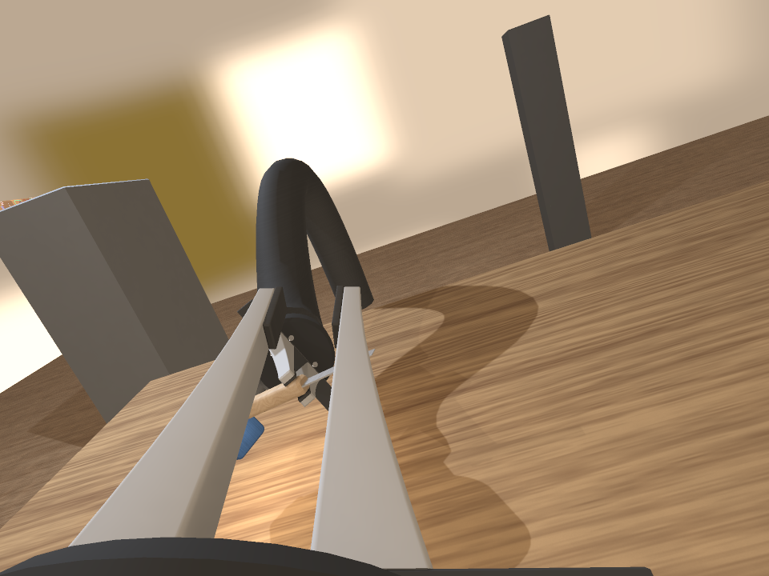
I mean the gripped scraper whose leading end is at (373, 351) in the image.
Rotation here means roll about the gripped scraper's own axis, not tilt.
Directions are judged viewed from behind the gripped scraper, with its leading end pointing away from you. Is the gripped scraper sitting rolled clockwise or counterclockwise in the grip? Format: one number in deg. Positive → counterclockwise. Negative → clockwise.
8

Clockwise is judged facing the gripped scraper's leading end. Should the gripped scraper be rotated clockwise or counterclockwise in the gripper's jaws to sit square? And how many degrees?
8 degrees counterclockwise

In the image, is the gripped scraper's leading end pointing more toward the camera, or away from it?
Toward
